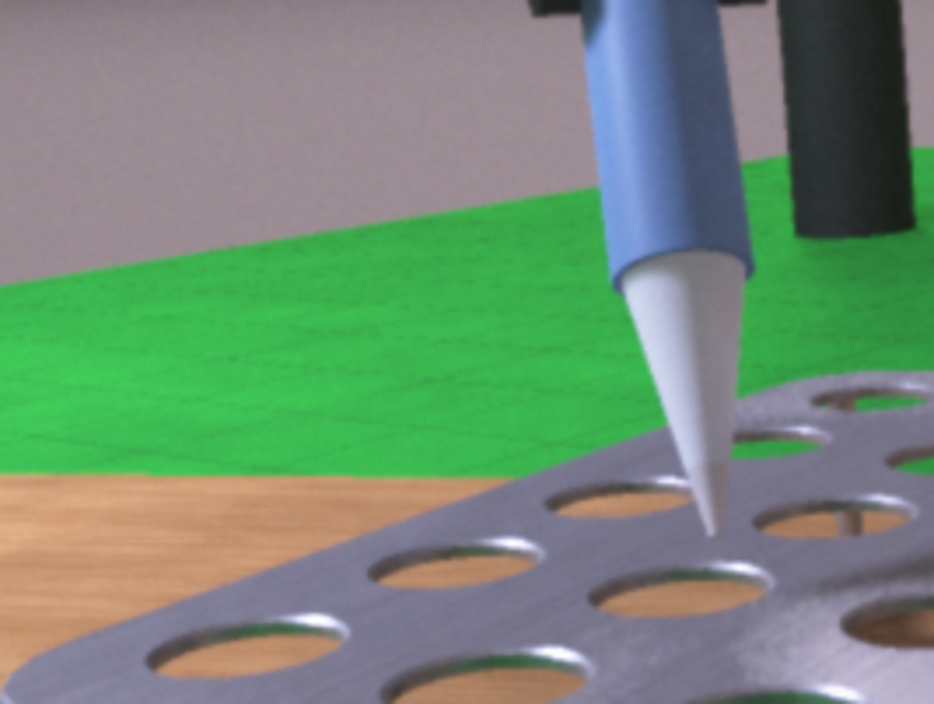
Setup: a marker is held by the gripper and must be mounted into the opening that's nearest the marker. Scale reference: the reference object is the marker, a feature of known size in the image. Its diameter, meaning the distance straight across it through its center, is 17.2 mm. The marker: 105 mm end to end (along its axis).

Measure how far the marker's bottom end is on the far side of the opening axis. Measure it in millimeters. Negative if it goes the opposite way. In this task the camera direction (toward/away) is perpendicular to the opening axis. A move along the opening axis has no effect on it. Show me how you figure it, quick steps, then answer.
Bottom at [717, 536], opening at [681, 588]
Gap along the axis ≈ 7.3 mm
Pushed straight in, it lands at [721, 597]
Its miss has a component of 12.1 px towards the camera
Scale that way ≈ 2.43 px/mm
Offset = 12.1 / 2.43 = 5.0 mm
Answer: -5.0
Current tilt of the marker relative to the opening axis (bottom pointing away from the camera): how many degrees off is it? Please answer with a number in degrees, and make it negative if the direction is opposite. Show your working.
If it were straight, the marker would be seen about 75° from end-on
It's seen about 105° from end-on
Its upper end leans 105 - 75 = 30° away from the camera, so its bottom points towards the camera
Answer: -30
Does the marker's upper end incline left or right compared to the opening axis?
left
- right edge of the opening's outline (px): [770, 580]
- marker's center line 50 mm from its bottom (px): [666, 142]
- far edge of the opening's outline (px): [680, 565]
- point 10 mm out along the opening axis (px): [675, 505]
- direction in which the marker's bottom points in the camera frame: [0.16, 0.93, -0.33]
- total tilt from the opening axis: 30°
